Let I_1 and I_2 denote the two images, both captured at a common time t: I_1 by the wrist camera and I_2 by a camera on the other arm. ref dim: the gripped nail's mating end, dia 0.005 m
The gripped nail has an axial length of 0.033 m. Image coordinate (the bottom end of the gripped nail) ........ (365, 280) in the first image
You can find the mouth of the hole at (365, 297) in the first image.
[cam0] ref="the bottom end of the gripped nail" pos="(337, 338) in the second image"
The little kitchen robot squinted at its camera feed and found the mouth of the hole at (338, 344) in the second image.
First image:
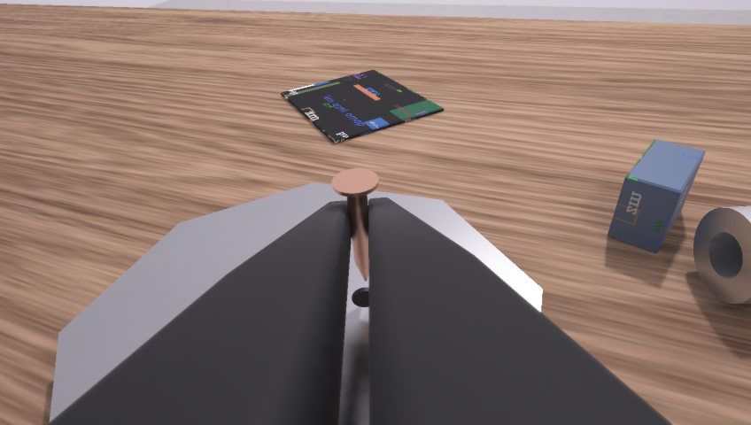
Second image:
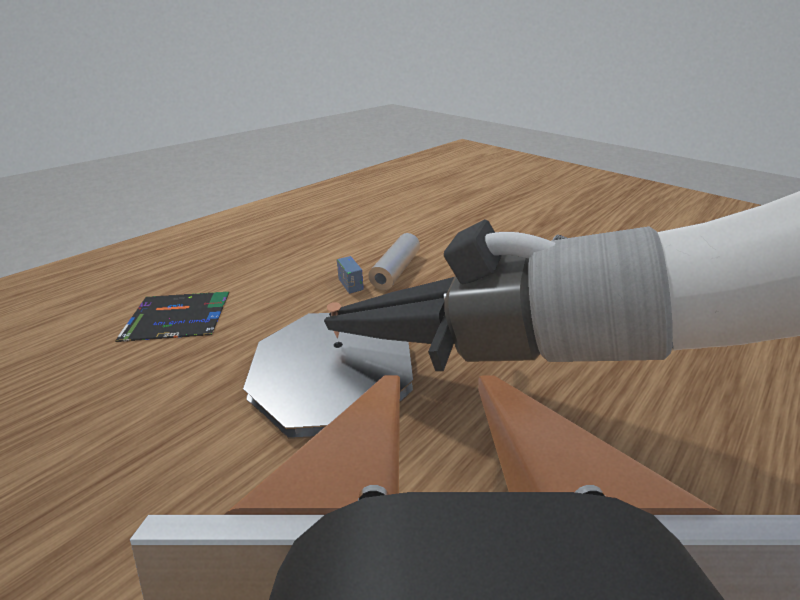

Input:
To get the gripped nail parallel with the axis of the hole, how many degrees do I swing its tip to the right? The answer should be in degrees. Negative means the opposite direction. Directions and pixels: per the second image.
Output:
0
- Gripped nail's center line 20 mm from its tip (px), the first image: (359, 222)
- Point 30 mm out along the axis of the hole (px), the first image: (355, 211)
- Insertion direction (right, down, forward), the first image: [0.06, 0.80, 0.60]
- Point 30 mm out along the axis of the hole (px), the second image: (334, 316)
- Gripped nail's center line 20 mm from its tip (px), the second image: (335, 319)
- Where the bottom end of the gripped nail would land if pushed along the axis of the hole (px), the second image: (338, 344)
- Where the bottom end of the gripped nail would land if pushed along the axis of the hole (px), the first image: (367, 296)
